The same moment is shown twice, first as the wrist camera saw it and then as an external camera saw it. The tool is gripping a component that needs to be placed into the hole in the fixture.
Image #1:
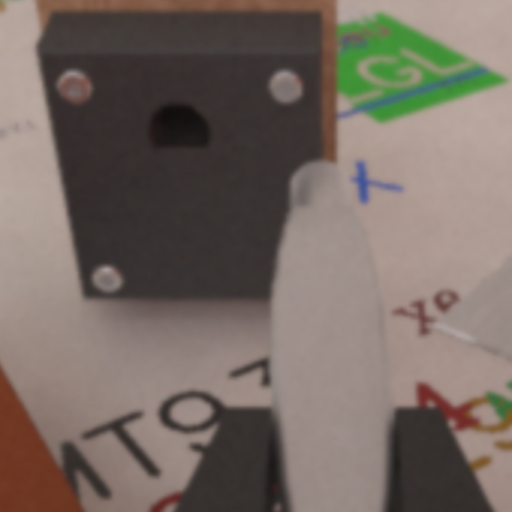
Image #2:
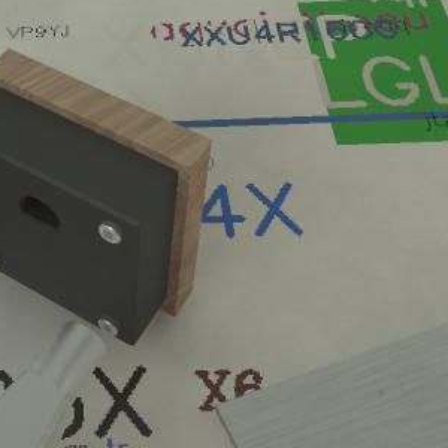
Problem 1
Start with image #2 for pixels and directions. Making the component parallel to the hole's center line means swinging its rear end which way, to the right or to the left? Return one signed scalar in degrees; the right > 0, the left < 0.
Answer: -2
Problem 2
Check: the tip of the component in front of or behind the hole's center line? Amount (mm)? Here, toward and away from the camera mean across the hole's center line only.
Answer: in front, 9 mm
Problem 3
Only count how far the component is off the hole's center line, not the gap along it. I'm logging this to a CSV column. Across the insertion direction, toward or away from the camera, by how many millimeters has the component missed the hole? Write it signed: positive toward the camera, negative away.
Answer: 9
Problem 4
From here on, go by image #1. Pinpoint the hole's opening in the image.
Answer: (179,133)
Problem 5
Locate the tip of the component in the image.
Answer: (321,188)
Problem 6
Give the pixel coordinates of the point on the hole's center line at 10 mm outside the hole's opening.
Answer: (173,164)
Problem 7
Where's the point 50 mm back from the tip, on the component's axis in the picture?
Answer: (331,409)
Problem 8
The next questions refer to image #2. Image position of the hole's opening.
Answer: (39,215)
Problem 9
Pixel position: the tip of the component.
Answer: (84,337)
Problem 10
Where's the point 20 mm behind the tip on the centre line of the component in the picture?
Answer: (25,426)
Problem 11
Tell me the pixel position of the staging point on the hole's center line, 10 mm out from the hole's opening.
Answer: (11,249)
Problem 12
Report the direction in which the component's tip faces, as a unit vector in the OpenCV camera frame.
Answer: [0.55, -0.63, 0.54]
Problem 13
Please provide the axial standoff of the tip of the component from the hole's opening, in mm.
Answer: 19 mm
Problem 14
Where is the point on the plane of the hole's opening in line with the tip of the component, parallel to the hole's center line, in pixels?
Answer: (136,263)
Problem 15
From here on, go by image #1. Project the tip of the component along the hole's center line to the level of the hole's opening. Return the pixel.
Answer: (322,128)
